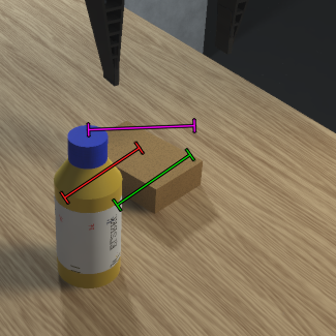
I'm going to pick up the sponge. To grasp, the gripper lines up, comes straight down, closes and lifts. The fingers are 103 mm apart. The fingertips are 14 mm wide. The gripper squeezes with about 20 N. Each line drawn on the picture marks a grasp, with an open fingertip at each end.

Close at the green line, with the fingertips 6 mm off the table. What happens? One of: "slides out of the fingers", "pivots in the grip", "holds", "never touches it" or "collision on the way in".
holds
